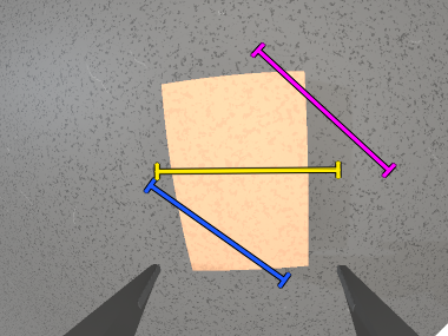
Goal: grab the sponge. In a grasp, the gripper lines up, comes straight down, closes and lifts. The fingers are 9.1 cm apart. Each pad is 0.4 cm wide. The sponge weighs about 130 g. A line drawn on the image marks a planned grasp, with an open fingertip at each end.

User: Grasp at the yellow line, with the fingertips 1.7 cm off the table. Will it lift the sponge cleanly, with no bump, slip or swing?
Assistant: Yes
